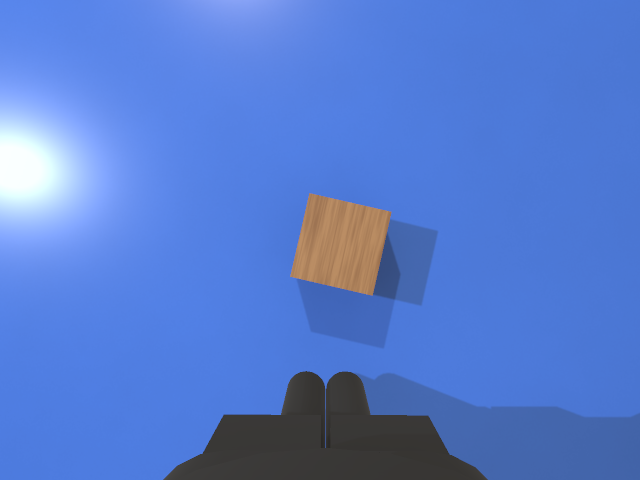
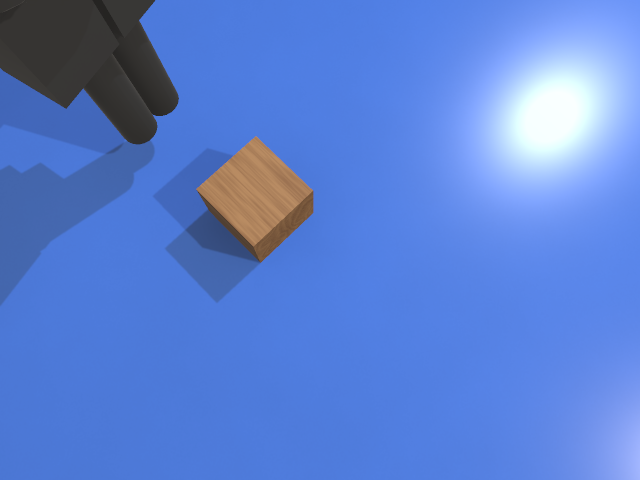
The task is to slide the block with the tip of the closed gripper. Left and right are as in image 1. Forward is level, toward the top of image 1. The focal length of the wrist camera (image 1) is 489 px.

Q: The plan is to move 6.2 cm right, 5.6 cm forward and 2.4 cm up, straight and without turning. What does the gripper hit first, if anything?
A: Nothing
